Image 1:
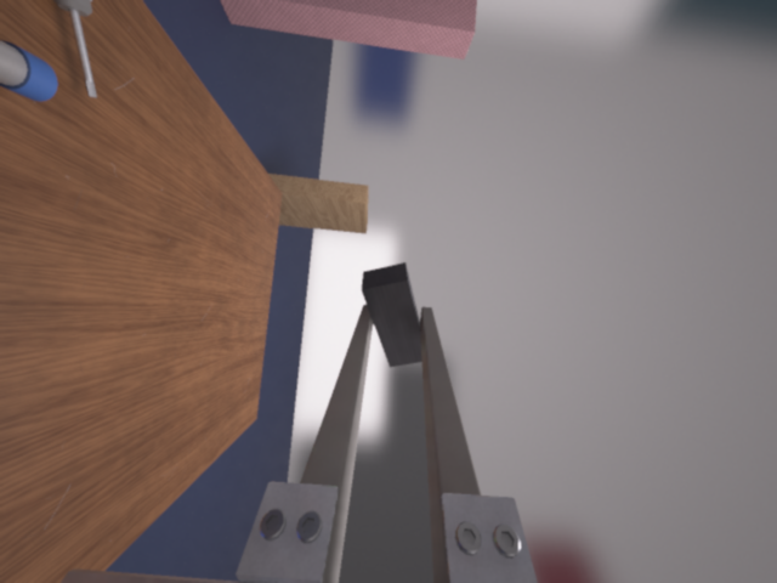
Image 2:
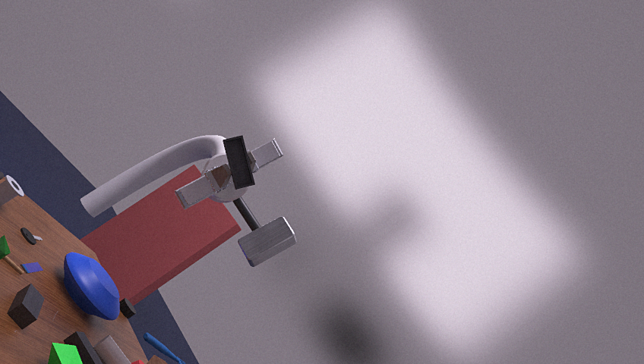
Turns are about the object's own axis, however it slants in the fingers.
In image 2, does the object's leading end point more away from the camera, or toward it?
Toward
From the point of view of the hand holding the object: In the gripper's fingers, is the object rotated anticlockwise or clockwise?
Anticlockwise
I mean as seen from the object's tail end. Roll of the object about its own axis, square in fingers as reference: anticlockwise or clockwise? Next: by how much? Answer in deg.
Anticlockwise, 14°
